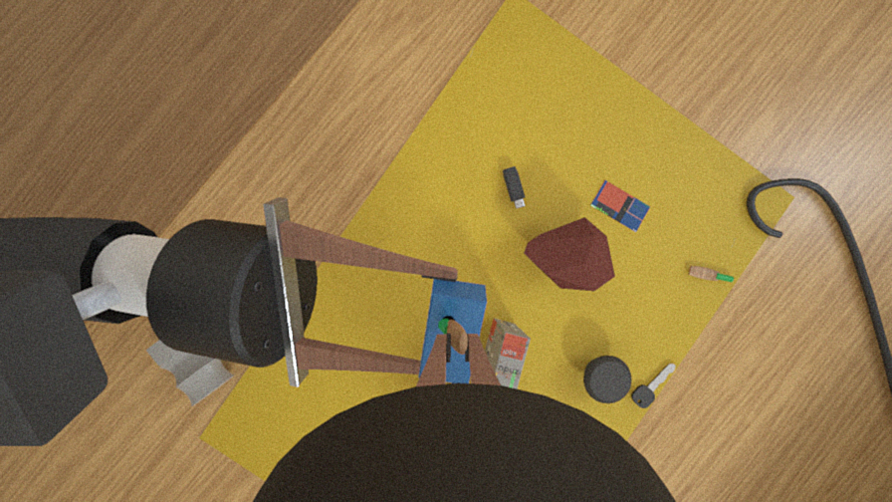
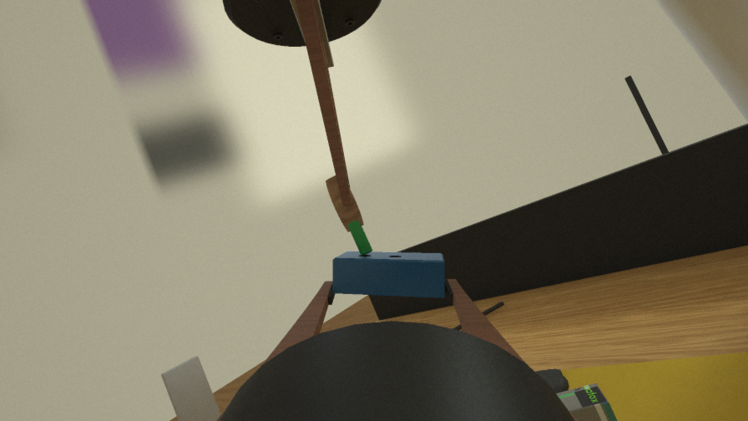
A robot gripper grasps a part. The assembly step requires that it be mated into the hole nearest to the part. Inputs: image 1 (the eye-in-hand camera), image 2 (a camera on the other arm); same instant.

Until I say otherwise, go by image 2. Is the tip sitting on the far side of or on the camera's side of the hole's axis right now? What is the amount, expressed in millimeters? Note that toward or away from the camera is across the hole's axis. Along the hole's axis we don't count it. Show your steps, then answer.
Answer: Image 2: tip at [367, 253], hole at [364, 255]
Image 1: tip at [444, 324], hole at [448, 321]
Let g be the gap along the axis, d the offset away from image 2's camera, and s the offset to the right in image 2
s ≈ 1.1 mm
In image 2 it looks 1.2 mm out along the axis: 0.99 g + 0.14 d = 1.2
In image 1 it looks -1.8 mm across the axis (right is positive): 1.0 d + 0.07 s = -1.8
Solving: g = 1.5 mm, d = -1.9 mm
Final answer: Camera's side, 1.9 mm
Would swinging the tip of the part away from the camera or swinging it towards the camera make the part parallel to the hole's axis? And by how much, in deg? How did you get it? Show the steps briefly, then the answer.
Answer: If it were straight, the part would be seen about 82° from end-on
It's seen about 96° from end-on
Its back end leans 96 - 82 = 14° away from the camera, so its tip points towards the camera
Final answer: Away, 14°
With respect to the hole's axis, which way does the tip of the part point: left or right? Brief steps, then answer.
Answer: Tip at [367, 253]
30 mm back along its center line: [341, 196]
If it were straight, that would be at [367, 188]
The difference has a component of 25.9 px left
At about 2.11 px/mm, that's 25.9 / 2.11 = 12.3 mm
Its back end leans asin(12.3 / 30) = 24° that way, so its tip points right
Final answer: Right
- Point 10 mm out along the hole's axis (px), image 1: [447, 333]
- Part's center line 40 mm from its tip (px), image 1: [463, 342]
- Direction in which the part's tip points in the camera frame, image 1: [-0.18, 0.01, 0.98]
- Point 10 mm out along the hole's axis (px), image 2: [364, 234]
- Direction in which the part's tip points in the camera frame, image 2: [0.41, 0.89, -0.20]
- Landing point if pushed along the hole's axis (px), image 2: [367, 256]
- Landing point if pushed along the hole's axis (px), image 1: [444, 323]
